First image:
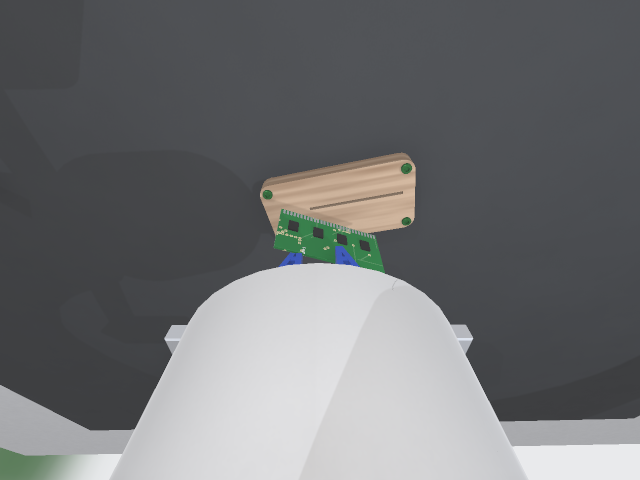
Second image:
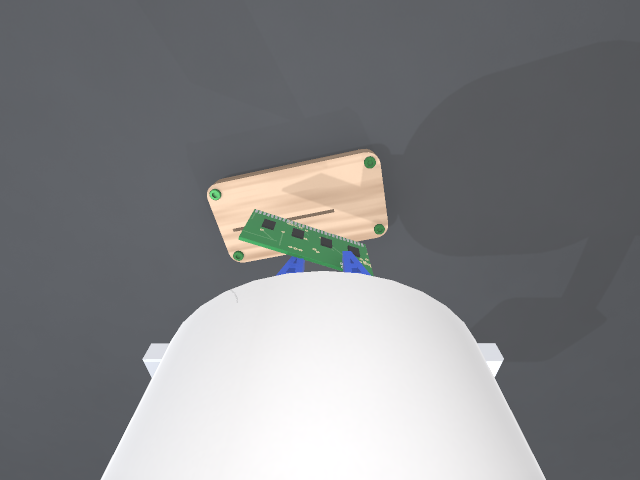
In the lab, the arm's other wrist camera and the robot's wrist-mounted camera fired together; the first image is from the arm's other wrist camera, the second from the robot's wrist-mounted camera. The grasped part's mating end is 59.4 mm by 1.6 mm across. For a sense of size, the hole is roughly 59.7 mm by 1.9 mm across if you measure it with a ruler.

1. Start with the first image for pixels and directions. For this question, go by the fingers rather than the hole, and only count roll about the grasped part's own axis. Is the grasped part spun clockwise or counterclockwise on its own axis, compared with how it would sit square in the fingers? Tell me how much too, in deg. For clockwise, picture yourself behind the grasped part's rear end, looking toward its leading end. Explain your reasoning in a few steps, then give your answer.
Across its leading end, its midline runs from (282, 209) to (373, 236)
Square in the fingers, that would run from (281, 223) to (378, 223)
So it's rolled about 19° clockwise
=> clockwise, 19°
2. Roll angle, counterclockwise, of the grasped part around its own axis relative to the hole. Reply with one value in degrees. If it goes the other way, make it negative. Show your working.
Across its leading end, its midline runs from (282, 209) to (373, 236)
Matched to the hole, that would run from (283, 231) to (378, 215)
So it's rolled about 31° clockwise
=> -31
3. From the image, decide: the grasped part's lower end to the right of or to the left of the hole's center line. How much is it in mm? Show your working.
Leading end at (329, 223), hole at (355, 200)
Gap along the axis ≈ 19.2 mm
Pushed straight in, it lands at (328, 205)
Its miss has a component of 26.9 px left
Scale that way ≈ 1.56 px/mm
Offset = 26.9 / 1.56 = 17.2 mm
=> left, 17.2 mm
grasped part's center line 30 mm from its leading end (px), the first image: (331, 258)
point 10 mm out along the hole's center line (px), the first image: (357, 209)
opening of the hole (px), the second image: (282, 220)
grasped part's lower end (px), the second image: (311, 228)
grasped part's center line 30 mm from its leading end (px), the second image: (308, 256)
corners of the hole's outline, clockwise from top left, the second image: (233, 228), (332, 209), (333, 212), (234, 231)
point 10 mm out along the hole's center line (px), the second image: (280, 227)
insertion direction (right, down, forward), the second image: [0.00, -0.45, 0.90]
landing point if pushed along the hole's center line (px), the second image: (312, 214)
